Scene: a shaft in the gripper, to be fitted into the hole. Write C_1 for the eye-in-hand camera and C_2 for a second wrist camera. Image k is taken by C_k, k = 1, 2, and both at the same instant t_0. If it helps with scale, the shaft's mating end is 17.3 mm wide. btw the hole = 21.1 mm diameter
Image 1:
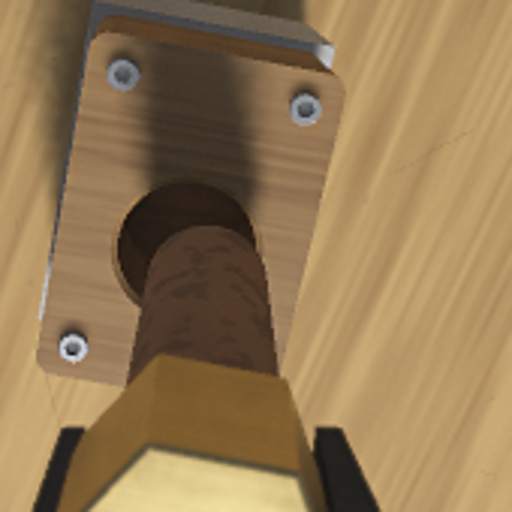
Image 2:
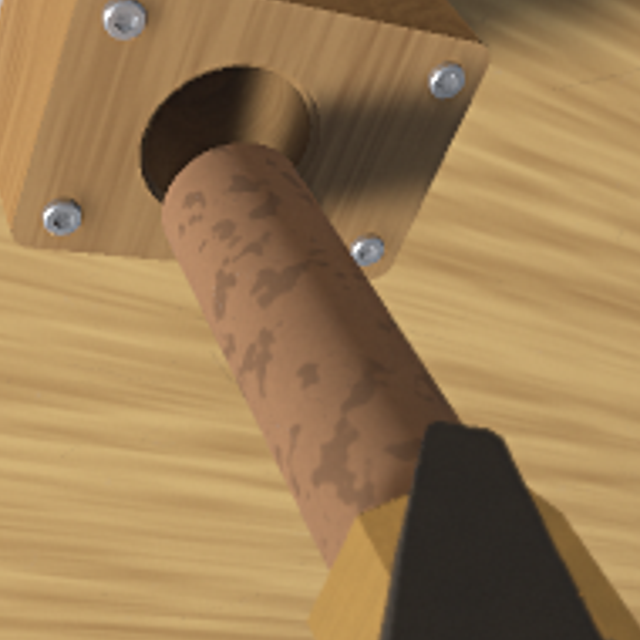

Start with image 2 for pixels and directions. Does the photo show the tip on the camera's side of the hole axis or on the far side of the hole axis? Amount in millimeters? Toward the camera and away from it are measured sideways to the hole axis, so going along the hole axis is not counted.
1 mm to the far side
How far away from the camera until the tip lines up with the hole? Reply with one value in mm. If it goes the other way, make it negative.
-1
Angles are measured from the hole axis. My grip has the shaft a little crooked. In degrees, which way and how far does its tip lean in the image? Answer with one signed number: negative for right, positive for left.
2°
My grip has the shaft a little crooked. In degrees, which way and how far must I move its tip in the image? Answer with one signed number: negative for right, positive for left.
-2°
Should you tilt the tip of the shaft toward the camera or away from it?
toward
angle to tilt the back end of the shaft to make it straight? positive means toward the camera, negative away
-2°
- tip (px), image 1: [206, 283]
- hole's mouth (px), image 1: [186, 251]
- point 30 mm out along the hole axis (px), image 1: [193, 318]
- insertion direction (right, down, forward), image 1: [0.00, -0.29, 0.96]
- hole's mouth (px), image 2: [232, 145]
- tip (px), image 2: [233, 206]
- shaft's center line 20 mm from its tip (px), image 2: [289, 305]
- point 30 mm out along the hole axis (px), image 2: [313, 299]
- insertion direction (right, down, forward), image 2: [-0.36, -0.64, 0.68]
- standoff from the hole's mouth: 9 mm
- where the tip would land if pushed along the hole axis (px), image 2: [212, 164]
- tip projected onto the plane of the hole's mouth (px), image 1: [204, 265]
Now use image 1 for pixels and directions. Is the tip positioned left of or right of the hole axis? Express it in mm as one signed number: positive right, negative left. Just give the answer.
2
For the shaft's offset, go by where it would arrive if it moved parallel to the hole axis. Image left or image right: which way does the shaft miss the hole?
Image right
